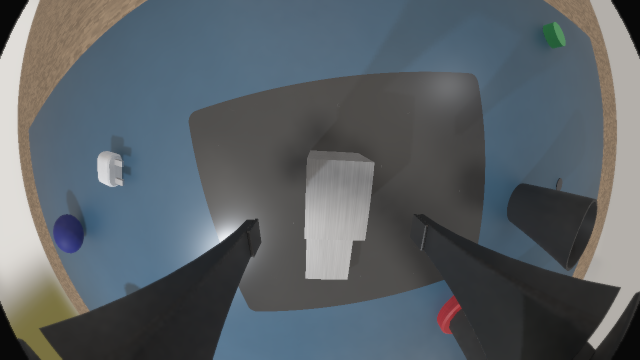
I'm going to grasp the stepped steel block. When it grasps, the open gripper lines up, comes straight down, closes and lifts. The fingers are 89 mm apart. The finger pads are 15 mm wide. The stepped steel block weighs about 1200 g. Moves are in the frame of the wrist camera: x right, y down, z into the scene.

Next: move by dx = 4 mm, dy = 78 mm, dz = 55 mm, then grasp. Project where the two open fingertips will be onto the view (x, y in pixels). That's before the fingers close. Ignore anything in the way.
(286, 298) and (382, 294)

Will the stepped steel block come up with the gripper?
No

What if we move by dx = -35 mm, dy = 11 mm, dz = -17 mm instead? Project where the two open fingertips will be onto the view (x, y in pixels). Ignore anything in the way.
(194, 251) and (358, 256)

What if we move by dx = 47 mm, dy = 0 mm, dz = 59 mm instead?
(334, 214) and (430, 209)

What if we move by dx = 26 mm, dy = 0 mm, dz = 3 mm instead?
(304, 230) and (443, 222)

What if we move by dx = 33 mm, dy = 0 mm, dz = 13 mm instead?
(317, 226) and (444, 218)
